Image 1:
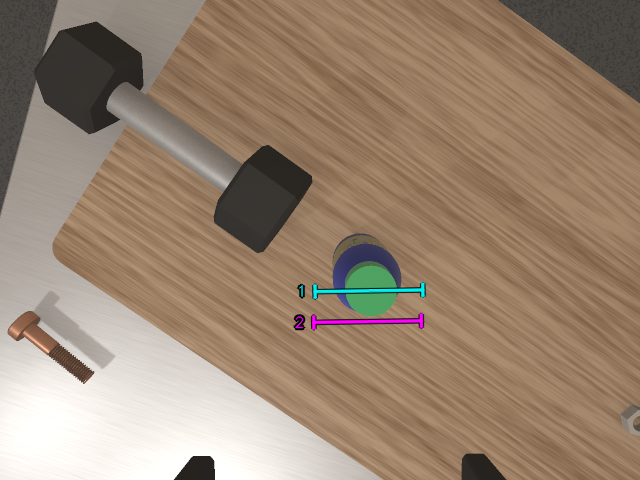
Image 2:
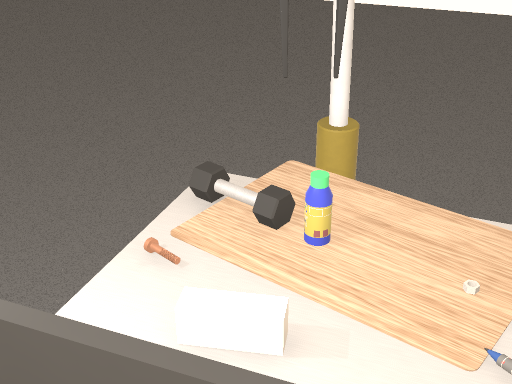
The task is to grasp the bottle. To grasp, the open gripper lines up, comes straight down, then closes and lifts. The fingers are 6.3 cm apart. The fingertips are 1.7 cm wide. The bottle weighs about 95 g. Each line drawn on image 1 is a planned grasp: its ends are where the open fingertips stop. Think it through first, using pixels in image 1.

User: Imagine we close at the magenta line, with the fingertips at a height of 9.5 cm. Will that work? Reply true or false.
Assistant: Open fingertips: (313, 322) and (421, 320)
Way in: clear.
The fingers overlap it by 1.9 cm from their tips.
They meet a corner or a slope.
That's too steep for friction to hold.
Answer: false
